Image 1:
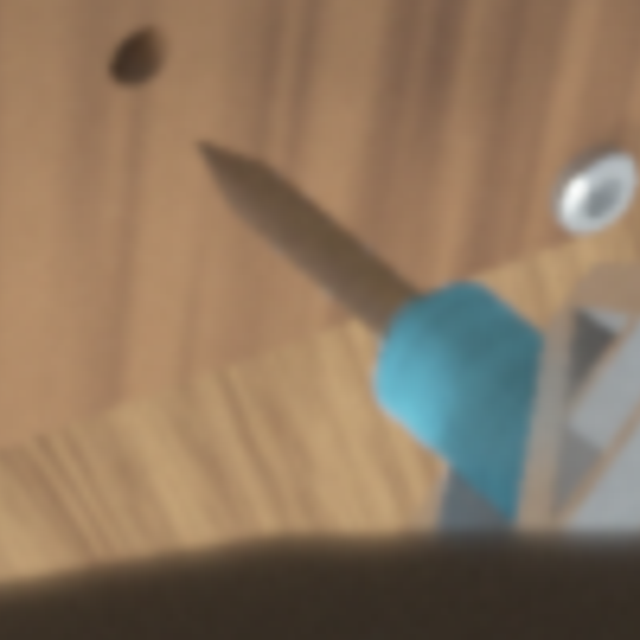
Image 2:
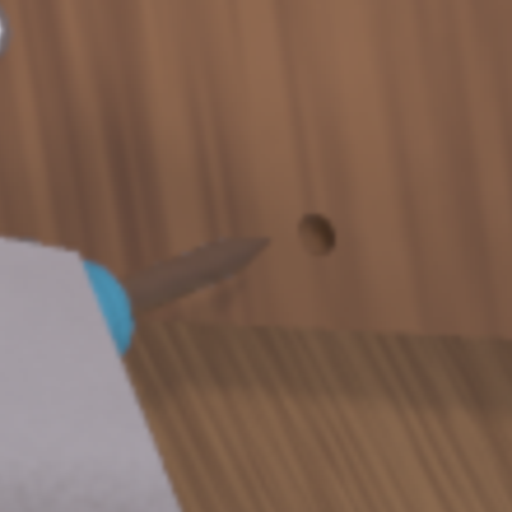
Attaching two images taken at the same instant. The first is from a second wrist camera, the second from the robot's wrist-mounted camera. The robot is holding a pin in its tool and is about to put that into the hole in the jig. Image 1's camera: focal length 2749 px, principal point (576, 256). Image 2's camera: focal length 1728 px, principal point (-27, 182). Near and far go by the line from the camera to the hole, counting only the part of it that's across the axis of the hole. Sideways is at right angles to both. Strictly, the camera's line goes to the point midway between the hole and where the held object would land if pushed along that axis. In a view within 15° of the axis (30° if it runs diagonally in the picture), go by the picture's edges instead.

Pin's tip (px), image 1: (199, 143)
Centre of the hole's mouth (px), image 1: (140, 57)
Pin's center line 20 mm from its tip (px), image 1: (411, 325)
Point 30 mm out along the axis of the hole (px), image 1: (433, 347)
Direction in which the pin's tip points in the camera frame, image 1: [-0.66, -0.52, 0.54]
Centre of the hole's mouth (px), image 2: (316, 235)
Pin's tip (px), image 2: (268, 240)
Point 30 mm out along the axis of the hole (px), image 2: (97, 319)
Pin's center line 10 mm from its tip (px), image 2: (194, 270)
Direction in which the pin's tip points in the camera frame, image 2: [0.75, -0.25, 0.61]
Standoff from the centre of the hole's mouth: 7.5 mm
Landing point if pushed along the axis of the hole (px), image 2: (318, 221)
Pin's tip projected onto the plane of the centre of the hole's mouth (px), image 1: (132, 76)
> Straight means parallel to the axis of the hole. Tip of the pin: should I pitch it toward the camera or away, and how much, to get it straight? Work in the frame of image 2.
Away, 3°
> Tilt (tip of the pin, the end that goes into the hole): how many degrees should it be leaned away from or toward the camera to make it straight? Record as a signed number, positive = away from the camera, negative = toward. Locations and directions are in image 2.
3°
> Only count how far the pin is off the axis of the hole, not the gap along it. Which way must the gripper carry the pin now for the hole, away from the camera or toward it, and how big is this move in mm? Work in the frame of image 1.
Toward the camera, 0.7 mm.
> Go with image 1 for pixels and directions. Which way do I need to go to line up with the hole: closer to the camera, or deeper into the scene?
Closer to the camera.
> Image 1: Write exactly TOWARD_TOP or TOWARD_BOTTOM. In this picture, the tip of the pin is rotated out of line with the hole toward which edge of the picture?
TOWARD_BOTTOM
